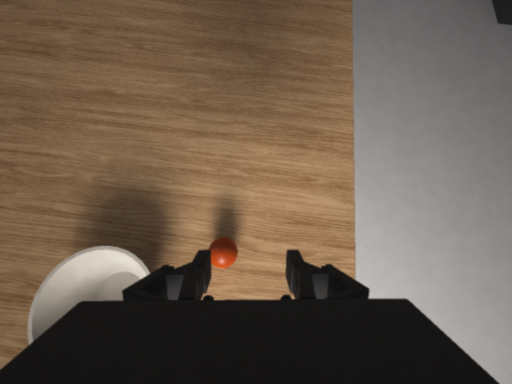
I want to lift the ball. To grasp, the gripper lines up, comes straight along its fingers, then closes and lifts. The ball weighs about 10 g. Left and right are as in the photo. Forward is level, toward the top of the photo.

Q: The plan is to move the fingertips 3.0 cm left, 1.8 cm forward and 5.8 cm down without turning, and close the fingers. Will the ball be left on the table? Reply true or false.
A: true

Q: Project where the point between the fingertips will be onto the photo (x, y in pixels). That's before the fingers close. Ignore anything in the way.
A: [220, 238]

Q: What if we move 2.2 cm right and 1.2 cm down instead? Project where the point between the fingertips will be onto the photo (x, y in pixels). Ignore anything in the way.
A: [277, 261]

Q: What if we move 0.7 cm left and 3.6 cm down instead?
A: [241, 259]

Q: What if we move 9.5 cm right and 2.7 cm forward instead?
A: [372, 226]

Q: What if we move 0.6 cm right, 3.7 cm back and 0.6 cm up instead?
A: [257, 325]

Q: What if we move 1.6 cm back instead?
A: [248, 287]

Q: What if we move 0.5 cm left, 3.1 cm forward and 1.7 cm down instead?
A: [242, 222]

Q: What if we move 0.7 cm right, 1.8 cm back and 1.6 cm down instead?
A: [257, 285]

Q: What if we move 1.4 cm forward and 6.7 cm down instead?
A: [249, 242]
